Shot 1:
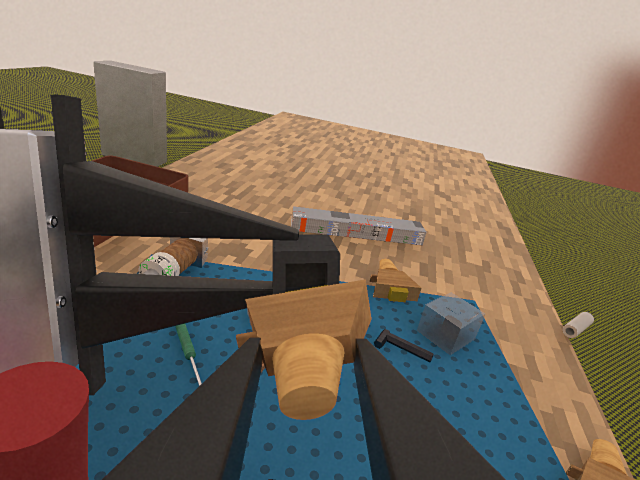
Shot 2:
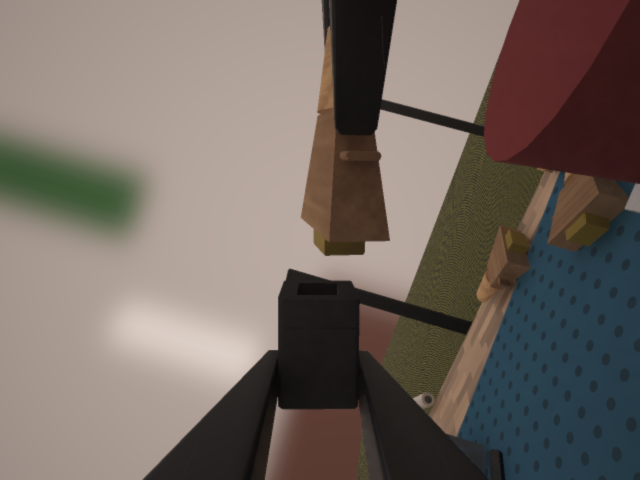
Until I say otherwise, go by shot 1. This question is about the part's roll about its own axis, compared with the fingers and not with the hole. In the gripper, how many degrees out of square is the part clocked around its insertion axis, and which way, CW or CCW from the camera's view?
11° CCW

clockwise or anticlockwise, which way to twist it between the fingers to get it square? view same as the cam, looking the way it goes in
clockwise

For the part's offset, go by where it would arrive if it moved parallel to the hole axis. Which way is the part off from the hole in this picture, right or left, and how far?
Left, 1 mm

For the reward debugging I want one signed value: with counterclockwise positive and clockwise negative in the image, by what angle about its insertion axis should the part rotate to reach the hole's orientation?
-11°

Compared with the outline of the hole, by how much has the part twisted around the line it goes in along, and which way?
Anticlockwise, 11°.

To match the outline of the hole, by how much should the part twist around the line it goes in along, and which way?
Clockwise, 11°.

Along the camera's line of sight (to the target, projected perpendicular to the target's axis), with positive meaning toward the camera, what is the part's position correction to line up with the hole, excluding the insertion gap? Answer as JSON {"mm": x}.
{"mm": 5}

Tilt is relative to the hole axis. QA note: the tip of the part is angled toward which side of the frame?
Right

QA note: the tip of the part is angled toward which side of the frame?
Right
